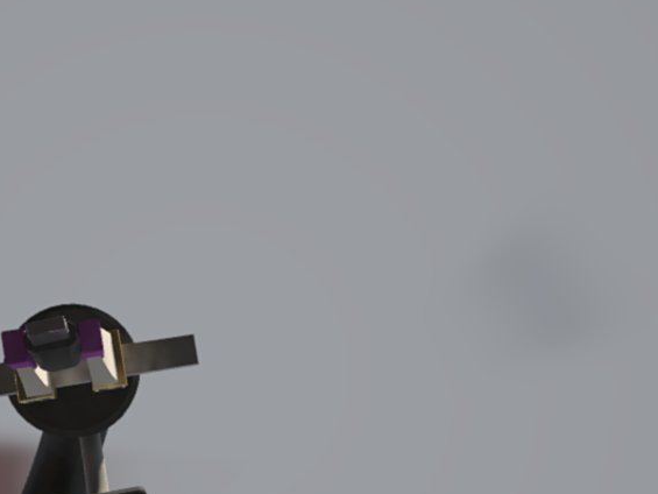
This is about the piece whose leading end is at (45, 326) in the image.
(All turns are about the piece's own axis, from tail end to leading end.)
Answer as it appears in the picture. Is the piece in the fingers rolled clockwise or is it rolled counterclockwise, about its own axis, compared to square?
counterclockwise
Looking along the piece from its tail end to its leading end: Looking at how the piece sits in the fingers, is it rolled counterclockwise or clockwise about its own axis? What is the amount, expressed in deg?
clockwise, 5°
